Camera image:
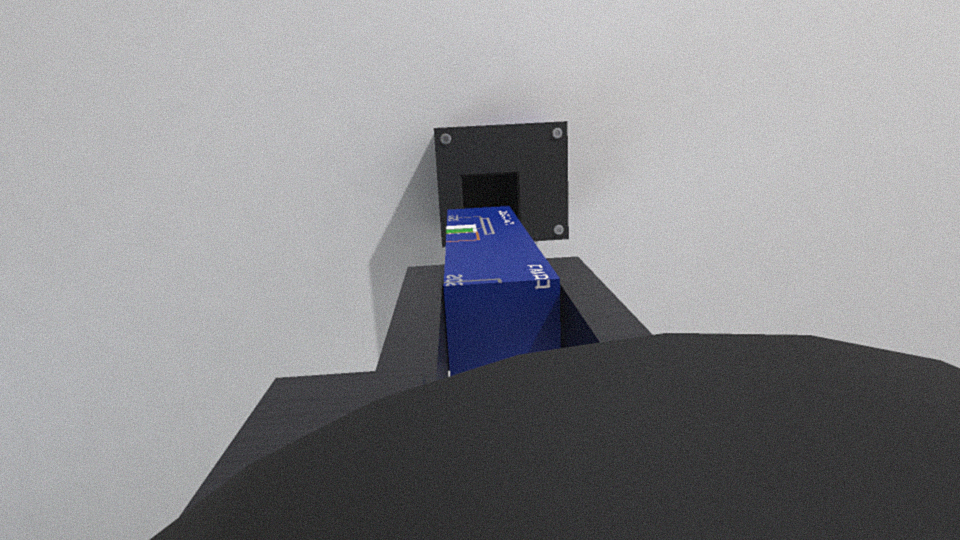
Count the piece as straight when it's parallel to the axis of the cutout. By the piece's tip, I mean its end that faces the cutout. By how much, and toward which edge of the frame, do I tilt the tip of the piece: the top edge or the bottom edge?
2° toward the bottom edge

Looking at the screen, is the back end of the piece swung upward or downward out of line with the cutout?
downward

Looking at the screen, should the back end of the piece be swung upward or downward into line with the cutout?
upward

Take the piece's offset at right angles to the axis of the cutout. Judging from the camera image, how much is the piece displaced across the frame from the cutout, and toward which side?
7.9 mm toward the left

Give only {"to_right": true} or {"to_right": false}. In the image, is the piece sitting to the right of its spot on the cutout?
{"to_right": false}

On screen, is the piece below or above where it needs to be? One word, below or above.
below

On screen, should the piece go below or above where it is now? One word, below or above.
above

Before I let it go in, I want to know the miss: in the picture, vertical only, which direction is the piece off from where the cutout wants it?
Down
